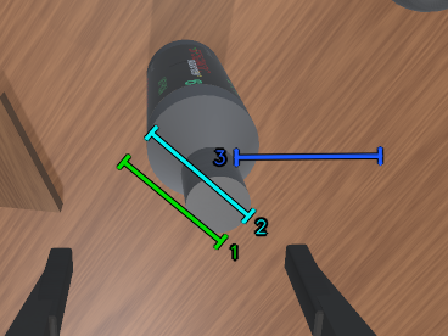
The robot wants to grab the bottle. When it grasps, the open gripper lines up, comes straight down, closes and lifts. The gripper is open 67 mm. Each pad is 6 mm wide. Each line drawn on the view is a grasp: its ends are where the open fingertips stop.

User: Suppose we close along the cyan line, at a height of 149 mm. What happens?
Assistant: It's held firmly, and lifts cleanly.
